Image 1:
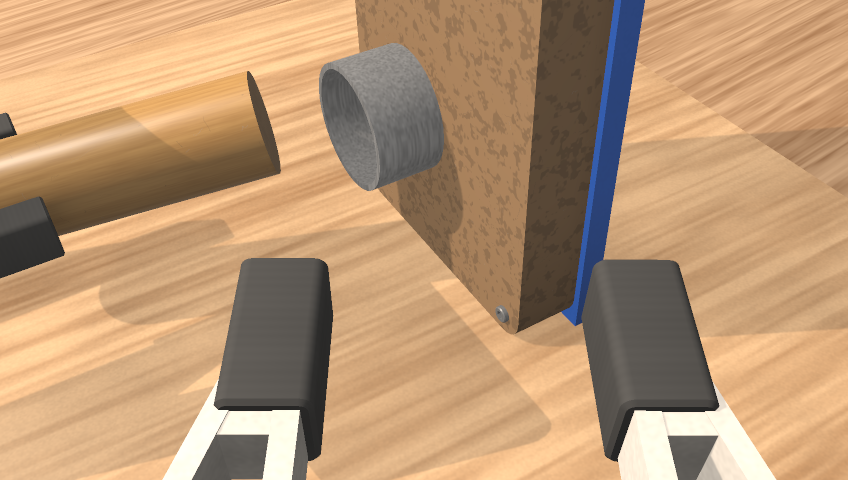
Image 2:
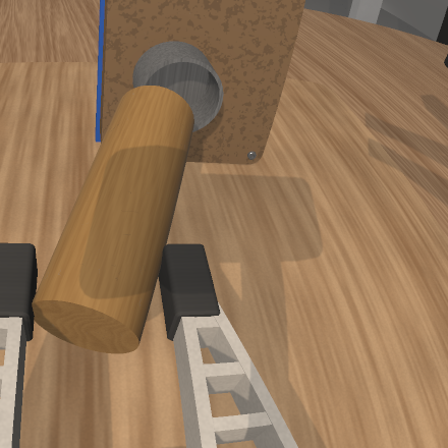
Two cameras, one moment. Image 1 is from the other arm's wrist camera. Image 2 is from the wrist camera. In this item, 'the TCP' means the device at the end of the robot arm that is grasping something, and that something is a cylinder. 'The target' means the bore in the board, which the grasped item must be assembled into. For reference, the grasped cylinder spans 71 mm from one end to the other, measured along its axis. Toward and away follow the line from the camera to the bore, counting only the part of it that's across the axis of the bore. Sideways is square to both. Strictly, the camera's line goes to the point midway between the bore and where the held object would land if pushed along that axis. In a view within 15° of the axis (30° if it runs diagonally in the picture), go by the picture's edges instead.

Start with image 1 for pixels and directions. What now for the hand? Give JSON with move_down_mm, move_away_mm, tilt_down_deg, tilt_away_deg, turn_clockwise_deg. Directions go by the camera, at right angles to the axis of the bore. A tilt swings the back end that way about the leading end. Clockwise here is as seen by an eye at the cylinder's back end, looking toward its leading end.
{"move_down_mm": 7.2, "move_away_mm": -8.9, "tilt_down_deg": 3, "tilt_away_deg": -21, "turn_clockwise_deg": 0}

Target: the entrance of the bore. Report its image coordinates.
(348, 128)

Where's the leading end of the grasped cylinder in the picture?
(264, 122)

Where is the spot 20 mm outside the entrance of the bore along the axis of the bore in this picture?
(266, 156)

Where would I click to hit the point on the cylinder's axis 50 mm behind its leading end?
(51, 182)

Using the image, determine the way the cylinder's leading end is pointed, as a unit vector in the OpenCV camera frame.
[0.96, -0.27, 0.03]

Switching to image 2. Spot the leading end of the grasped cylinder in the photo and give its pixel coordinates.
(155, 118)

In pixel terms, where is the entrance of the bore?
(181, 98)

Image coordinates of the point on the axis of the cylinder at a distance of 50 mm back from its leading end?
(111, 249)

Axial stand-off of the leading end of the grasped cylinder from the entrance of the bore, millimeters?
15.6 mm

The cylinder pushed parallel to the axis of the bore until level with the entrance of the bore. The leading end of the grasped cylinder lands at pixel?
(148, 94)

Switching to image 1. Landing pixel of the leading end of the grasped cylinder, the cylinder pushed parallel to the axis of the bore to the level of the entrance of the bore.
(325, 102)
